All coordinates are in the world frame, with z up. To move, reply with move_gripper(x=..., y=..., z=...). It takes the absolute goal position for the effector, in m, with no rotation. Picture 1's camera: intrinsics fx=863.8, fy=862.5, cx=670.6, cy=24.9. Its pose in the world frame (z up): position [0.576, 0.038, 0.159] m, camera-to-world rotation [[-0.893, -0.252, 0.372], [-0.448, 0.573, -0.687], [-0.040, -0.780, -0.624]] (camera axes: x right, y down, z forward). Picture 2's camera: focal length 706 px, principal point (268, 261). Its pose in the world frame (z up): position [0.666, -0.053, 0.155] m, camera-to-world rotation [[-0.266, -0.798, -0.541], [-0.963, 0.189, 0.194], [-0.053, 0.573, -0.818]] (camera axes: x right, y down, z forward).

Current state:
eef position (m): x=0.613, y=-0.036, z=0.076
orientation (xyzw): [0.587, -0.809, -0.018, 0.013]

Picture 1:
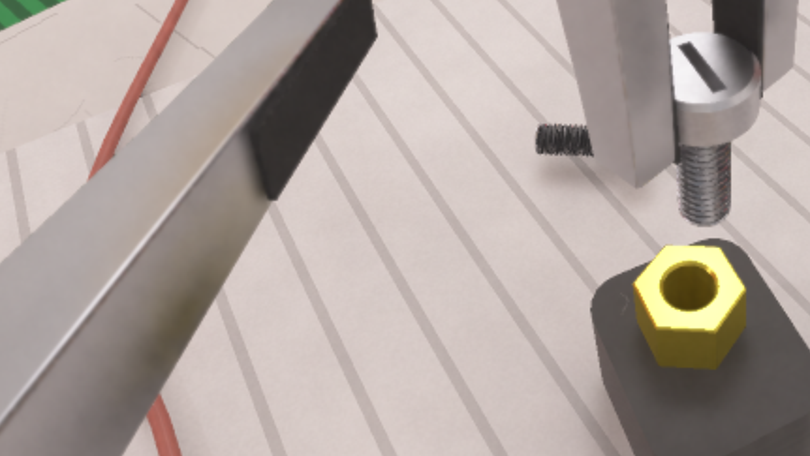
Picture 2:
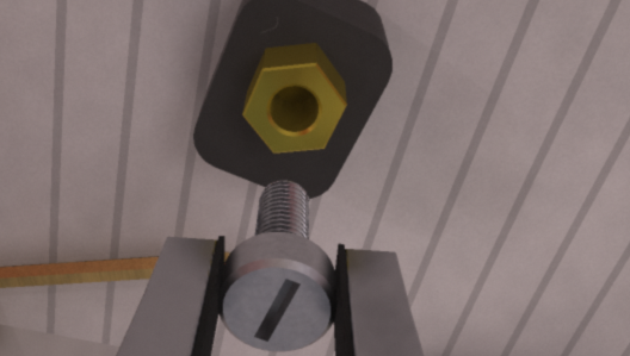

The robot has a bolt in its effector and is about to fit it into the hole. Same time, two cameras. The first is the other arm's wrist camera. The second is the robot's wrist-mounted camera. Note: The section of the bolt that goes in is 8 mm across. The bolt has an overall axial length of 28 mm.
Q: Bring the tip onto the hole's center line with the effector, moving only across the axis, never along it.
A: move_gripper(x=0.617, y=-0.038, z=0.076)
